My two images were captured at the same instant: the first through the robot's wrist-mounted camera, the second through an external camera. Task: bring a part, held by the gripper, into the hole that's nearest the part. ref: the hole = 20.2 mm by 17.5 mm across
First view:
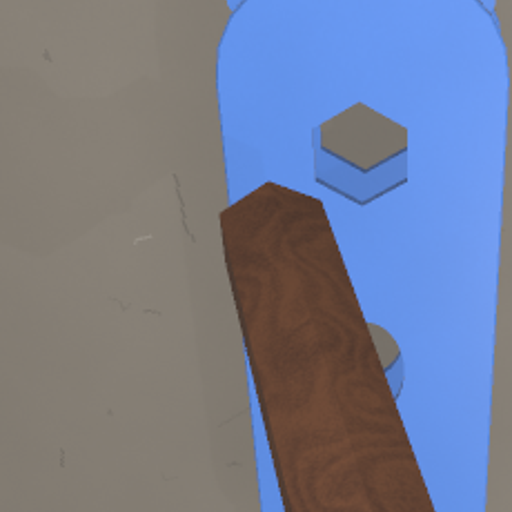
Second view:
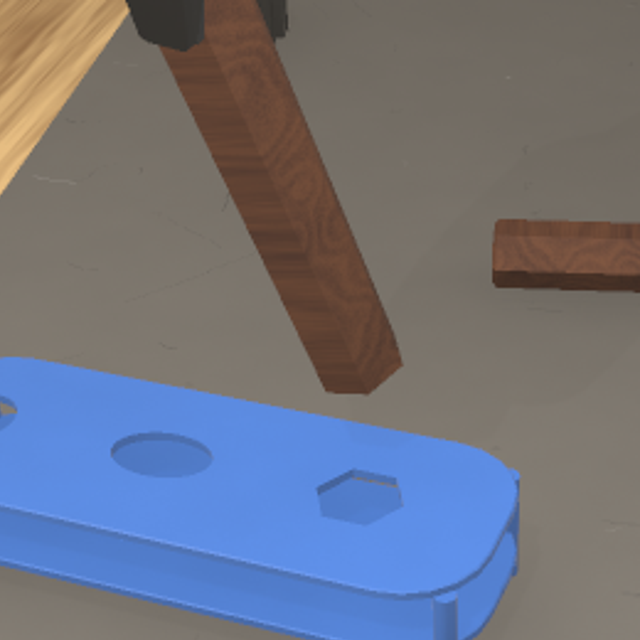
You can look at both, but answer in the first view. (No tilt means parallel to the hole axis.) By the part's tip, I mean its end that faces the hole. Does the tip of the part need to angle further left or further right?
Further right
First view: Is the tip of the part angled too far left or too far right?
Too far left
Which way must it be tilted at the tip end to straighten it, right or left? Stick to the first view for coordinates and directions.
right
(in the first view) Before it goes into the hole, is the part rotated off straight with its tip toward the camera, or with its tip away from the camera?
It's rotated with its tip toward the camera.
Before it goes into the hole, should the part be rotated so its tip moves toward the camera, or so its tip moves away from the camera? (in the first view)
It should be rotated so its tip moves away from the camera.
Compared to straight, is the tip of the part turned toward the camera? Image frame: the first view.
Yes
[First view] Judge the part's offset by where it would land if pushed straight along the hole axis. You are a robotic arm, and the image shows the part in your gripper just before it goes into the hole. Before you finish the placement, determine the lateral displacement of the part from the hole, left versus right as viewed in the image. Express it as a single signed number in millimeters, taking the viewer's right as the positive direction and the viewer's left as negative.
-13 mm
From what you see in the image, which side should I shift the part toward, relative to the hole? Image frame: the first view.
The right
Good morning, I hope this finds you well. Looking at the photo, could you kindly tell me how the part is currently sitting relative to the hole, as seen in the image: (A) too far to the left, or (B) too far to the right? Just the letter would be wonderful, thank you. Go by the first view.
A
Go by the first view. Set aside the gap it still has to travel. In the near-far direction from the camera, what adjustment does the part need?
Move it nearer the camera.
